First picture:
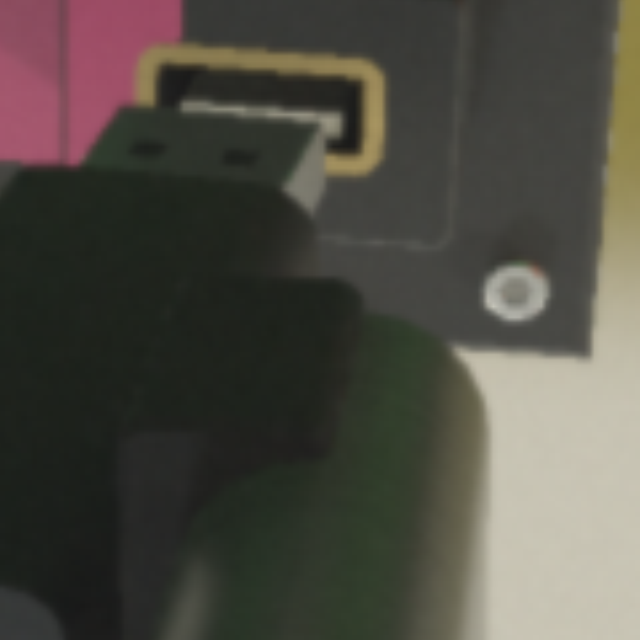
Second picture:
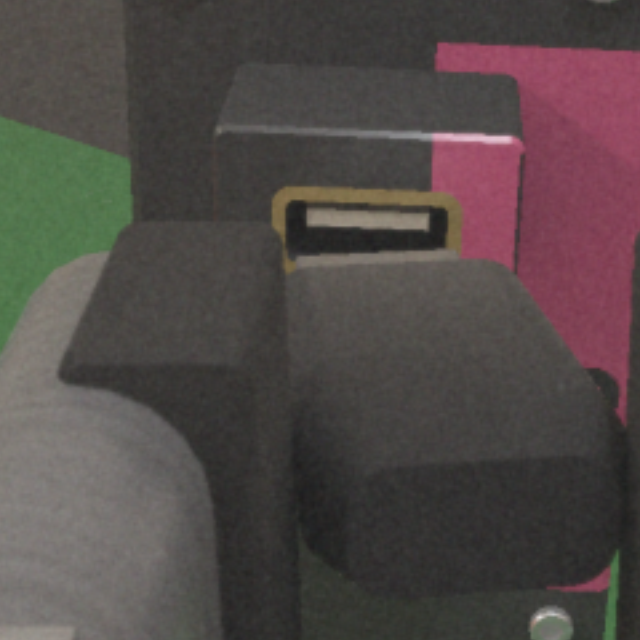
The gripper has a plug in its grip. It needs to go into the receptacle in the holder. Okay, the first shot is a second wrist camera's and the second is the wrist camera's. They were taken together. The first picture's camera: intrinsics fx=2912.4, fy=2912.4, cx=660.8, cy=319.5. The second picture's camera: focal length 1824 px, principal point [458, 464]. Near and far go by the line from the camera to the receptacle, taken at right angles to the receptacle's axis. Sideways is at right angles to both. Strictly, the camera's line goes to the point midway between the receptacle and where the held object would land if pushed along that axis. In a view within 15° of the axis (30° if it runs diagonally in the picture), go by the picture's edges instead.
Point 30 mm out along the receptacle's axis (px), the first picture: [191, 292]
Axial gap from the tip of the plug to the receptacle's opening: 8.4 mm

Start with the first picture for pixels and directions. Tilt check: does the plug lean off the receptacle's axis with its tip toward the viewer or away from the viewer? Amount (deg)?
Toward, 11°

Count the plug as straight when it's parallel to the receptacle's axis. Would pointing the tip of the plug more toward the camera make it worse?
Yes
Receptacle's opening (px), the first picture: [260, 109]
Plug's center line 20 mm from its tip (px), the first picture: [117, 315]

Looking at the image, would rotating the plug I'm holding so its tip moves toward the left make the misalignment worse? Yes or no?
No
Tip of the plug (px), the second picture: [376, 281]
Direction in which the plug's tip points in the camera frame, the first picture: [0.15, -0.49, 0.86]

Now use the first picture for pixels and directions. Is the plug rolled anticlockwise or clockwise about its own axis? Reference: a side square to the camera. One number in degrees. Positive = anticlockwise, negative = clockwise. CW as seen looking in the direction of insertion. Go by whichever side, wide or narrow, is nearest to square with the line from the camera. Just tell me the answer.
30

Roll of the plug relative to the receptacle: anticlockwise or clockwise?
Anticlockwise
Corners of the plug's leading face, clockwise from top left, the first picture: [120, 100], [324, 119], [326, 189], [125, 170]
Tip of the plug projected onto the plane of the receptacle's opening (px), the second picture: [381, 240]
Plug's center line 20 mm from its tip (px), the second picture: [410, 359]
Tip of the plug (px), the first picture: [223, 145]

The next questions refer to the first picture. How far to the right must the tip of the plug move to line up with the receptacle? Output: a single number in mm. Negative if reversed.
1.2

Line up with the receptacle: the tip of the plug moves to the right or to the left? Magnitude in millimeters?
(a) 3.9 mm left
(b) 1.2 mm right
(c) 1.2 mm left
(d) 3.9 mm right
b
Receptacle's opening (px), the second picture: [366, 233]
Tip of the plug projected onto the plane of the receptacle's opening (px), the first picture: [241, 100]

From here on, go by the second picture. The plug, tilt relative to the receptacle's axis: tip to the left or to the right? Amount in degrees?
Left, 8°

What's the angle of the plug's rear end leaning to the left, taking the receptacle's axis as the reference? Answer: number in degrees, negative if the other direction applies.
-8
